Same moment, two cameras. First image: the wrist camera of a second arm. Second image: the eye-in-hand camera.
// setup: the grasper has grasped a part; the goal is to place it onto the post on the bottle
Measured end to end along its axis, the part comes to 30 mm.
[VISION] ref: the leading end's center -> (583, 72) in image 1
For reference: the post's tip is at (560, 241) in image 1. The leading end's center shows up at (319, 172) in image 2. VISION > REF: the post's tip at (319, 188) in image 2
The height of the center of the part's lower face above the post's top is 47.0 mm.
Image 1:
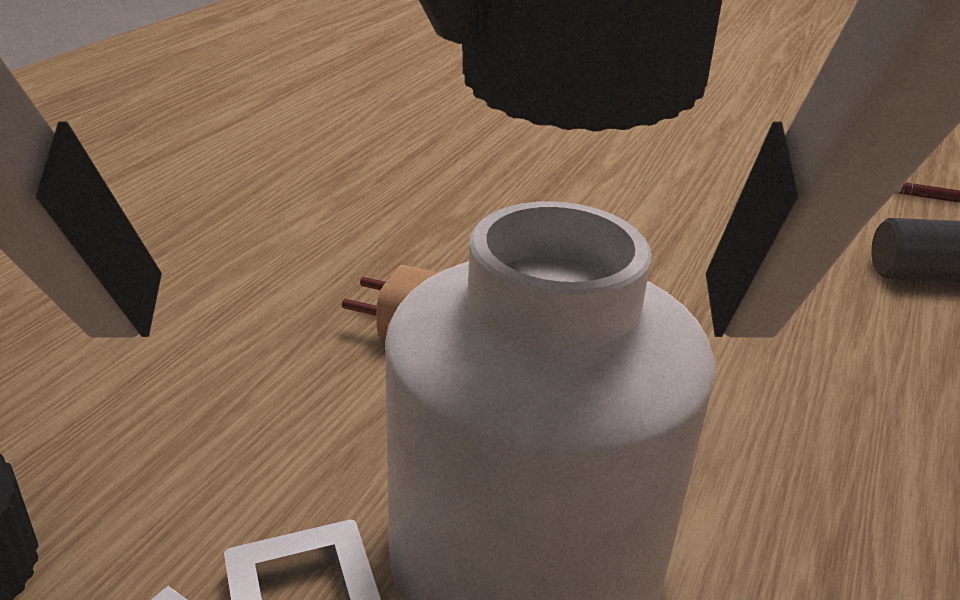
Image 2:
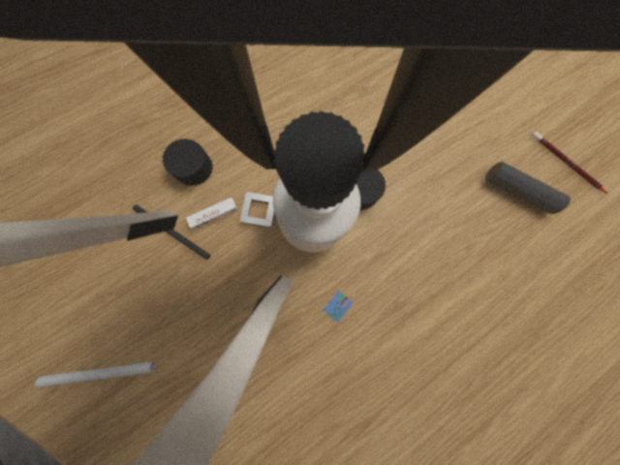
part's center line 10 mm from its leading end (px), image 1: (587, 28)
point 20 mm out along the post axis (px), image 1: (568, 170)
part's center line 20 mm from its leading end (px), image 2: (319, 161)
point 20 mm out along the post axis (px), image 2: (321, 180)
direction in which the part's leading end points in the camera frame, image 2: [0.05, 0.12, 0.99]
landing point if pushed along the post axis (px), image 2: (315, 195)
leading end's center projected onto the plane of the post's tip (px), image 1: (562, 255)

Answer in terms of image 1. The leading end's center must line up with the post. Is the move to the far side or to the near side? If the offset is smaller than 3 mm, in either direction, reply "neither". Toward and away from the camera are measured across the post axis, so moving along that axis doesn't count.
far side

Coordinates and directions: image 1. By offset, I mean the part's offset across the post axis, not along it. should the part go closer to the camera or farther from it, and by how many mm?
farther from the camera, 6.8 mm

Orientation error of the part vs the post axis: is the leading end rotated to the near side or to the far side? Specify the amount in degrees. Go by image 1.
6° to the far side

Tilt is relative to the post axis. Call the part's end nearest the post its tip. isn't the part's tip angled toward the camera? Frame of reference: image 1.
no

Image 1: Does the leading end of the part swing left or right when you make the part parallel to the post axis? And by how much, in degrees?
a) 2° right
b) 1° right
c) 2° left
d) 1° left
c

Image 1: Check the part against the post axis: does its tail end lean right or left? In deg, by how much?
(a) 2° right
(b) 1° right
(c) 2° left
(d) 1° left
c

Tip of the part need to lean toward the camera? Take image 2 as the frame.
Yes
